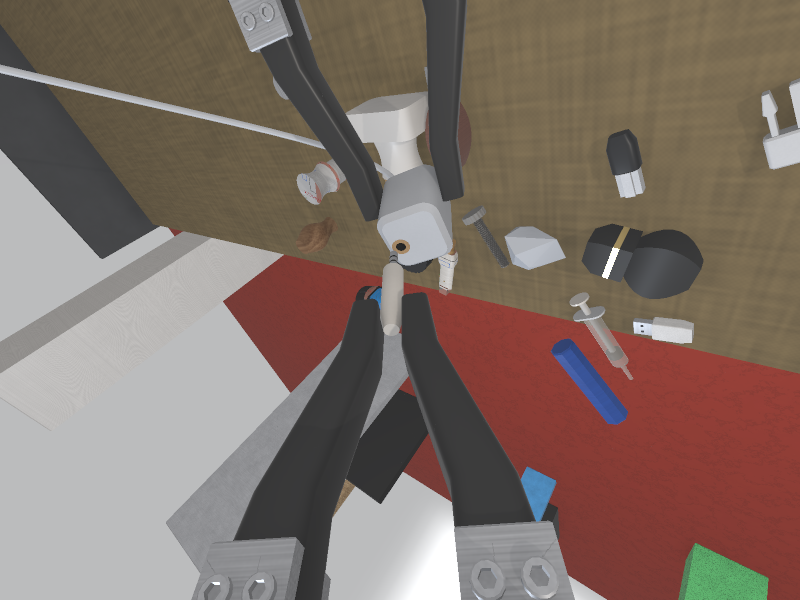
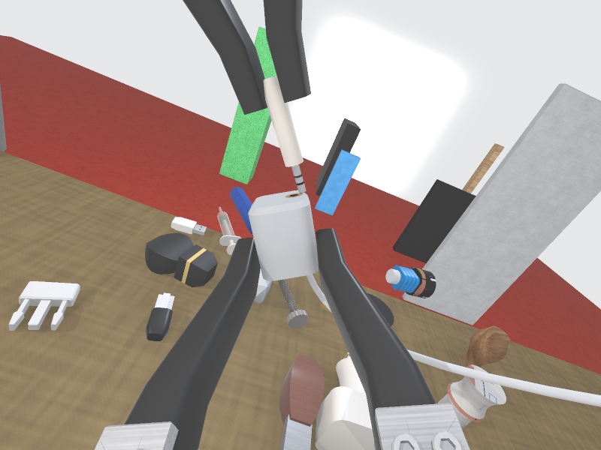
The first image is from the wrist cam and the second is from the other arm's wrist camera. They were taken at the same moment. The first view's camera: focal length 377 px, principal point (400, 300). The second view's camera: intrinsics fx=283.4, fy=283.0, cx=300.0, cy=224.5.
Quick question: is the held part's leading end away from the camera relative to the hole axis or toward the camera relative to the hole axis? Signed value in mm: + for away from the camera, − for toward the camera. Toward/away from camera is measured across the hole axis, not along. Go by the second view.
2
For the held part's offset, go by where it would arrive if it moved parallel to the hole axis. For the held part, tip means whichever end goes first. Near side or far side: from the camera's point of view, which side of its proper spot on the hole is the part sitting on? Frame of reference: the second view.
Far side
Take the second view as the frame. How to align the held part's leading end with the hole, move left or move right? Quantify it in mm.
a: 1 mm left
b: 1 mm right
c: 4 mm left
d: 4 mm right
c
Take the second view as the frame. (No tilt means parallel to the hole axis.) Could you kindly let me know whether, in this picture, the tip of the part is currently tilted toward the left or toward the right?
The tip is tilted toward the right.
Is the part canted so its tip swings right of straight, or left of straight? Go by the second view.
Right
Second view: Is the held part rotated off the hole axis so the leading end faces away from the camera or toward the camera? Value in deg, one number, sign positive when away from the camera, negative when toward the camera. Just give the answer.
7
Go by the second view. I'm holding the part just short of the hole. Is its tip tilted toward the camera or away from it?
Away from the camera.
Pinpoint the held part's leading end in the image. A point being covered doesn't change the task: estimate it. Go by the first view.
(393, 253)
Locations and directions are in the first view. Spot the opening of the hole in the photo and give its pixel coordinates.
(401, 246)
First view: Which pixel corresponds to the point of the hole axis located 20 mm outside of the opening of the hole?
(397, 278)
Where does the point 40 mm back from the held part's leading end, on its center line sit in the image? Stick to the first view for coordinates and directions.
(391, 312)
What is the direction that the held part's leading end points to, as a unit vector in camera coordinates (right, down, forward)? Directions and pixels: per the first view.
[0.00, -0.62, 0.79]
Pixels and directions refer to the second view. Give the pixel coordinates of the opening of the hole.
(293, 195)
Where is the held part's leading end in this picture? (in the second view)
(302, 192)
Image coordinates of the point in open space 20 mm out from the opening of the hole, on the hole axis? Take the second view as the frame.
(286, 151)
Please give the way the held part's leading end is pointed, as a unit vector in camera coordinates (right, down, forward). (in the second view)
[0.27, 0.87, 0.42]
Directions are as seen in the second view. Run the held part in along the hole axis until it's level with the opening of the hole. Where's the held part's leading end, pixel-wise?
(302, 193)
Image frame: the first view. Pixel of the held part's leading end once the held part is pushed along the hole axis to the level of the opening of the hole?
(393, 253)
